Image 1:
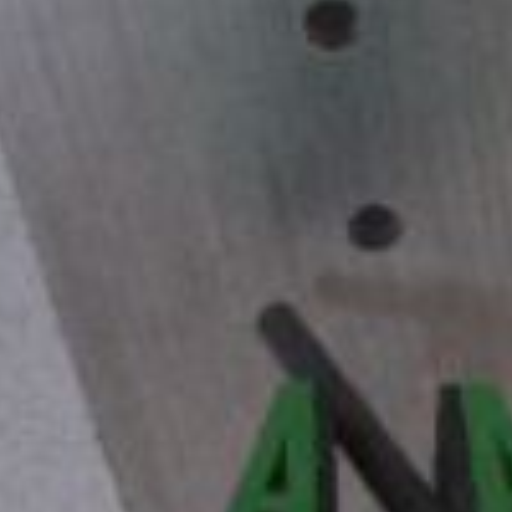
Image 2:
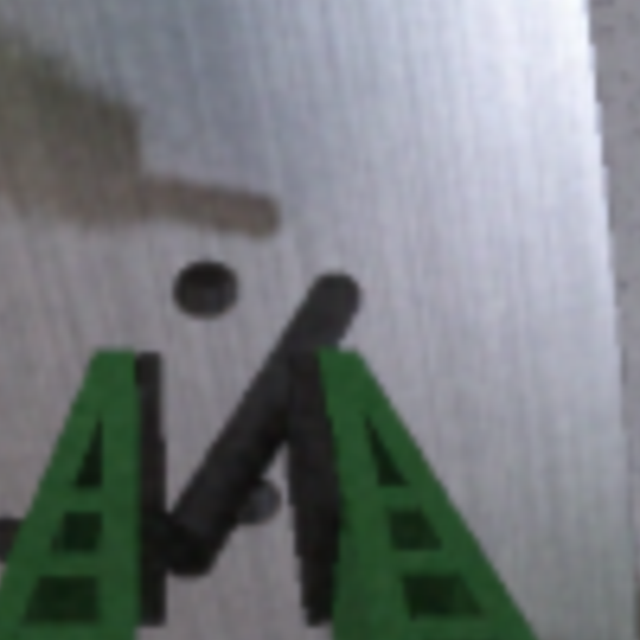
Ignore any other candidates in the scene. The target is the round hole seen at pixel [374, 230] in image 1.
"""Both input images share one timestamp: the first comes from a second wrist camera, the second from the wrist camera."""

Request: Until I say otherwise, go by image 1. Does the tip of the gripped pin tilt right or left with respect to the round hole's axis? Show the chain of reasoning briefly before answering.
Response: Tip at (276, 321)
30 mm back along its center line: (384, 468)
If it were straight, that would be at (270, 484)
The difference has a component of 113.5 px right
At about 10.21 px/mm, that's 113.5 / 10.21 = 11.1 mm
Its back end leans asin(11.1 / 30) = 22° that way, so its tip points left
=> left
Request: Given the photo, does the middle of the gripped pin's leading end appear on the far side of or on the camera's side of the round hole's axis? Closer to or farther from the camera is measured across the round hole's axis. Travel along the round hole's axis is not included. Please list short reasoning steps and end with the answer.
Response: Image 1: tip at (276, 321), round hole at (374, 230)
Image 2: tip at (336, 295), round hole at (206, 291)
Let g be the gap along the axis, d the offset away from image 1's camera, and s the offset to the right in image 1
s ≈ -11.8 mm
In image 1 it looks 9.5 mm out along the axis: 0.48 g + 0.88 d + 0.06 s = 9.5
In image 2 it looks 1.5 mm out along the axis: 0.48 g - 0.87 d - 0.06 s = 1.5
Solving: g = 11.4 mm, d = 5.4 mm
=> far side
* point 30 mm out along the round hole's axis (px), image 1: (386, 369)
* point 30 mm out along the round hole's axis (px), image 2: (220, 459)
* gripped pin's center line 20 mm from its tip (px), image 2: (272, 404)
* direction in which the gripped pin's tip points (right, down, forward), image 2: [0.37, -0.35, 0.86]
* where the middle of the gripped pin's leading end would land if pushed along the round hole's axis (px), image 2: (324, 239)
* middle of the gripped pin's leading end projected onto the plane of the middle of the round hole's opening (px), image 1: (278, 271)
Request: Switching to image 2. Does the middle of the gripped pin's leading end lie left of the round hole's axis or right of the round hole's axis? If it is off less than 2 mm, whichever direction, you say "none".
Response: right
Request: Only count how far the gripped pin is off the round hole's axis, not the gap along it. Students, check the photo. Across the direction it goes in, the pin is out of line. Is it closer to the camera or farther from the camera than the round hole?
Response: Closer
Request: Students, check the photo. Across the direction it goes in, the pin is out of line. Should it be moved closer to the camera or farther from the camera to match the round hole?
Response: Farther
